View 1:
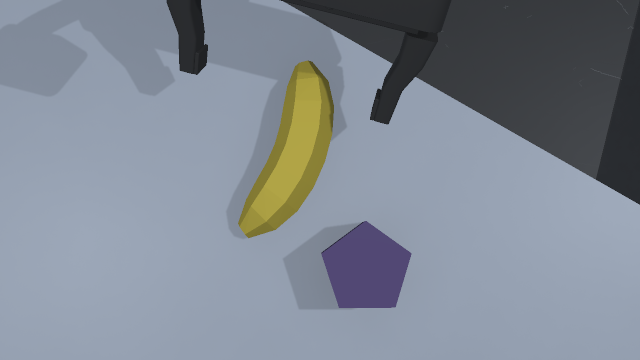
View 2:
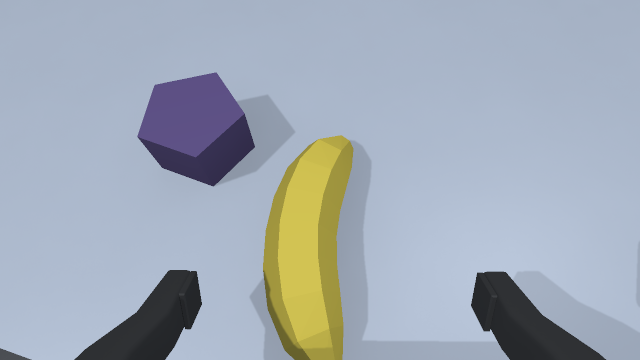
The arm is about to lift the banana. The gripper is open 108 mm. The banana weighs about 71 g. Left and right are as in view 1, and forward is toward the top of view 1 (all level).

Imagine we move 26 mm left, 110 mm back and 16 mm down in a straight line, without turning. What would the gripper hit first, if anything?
The pentagonal block
